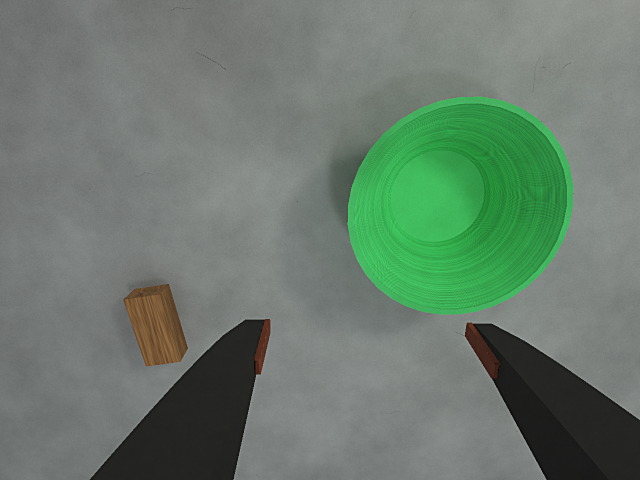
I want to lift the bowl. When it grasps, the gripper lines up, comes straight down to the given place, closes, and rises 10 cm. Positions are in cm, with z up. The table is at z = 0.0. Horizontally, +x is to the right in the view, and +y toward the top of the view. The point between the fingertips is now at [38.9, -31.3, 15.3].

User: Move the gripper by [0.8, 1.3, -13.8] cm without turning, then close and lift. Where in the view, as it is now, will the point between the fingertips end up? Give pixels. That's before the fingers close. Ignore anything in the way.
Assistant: [359, 205]

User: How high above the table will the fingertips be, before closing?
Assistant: 1.4 cm

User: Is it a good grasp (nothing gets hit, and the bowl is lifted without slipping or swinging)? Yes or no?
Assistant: No
